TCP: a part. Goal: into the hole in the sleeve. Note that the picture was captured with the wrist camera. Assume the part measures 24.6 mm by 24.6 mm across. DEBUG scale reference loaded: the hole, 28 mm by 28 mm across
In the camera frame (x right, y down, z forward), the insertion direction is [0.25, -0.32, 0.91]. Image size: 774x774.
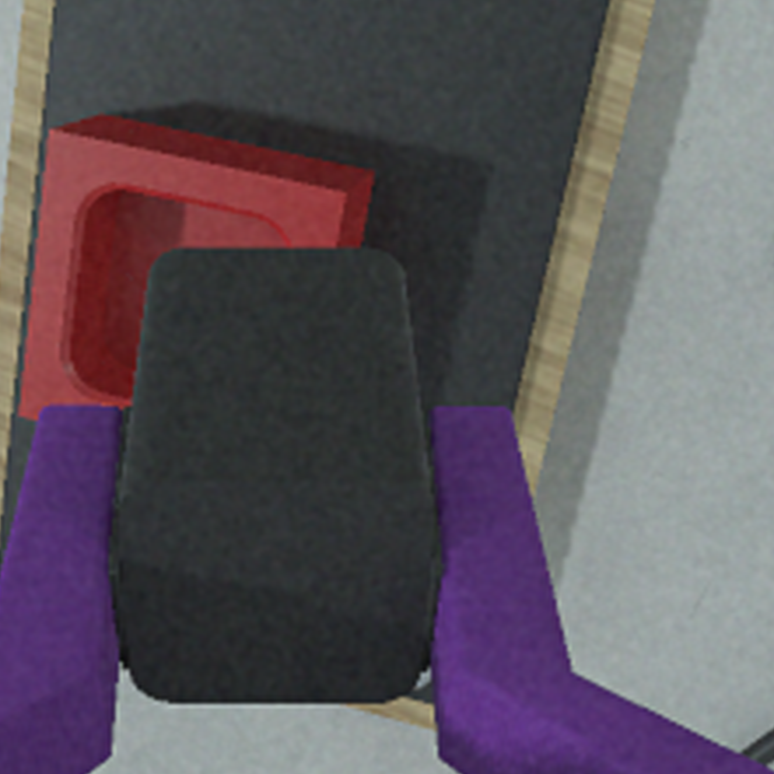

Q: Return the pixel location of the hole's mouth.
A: (173, 310)
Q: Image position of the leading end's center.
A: (276, 355)
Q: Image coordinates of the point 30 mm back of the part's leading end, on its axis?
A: (275, 558)
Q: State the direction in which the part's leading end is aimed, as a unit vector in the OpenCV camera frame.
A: [0.00, -0.62, 0.78]
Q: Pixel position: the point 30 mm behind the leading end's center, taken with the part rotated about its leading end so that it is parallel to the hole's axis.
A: (183, 449)
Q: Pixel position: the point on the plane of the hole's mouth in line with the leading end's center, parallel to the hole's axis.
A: (361, 268)
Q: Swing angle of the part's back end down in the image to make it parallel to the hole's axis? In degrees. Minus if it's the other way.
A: -19.0
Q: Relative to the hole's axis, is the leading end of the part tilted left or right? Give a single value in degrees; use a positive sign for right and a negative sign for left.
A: -13.4
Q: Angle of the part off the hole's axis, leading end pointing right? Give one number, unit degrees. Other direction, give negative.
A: -13.4
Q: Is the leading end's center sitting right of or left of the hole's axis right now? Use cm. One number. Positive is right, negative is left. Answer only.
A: 2.5
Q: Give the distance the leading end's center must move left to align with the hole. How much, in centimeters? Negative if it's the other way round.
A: 2.5
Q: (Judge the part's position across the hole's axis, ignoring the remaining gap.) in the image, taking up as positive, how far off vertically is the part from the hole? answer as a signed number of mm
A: +7 mm
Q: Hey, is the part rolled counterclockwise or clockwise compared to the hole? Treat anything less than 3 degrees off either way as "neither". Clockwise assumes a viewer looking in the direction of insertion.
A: Counterclockwise
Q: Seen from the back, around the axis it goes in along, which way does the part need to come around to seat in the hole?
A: Clockwise
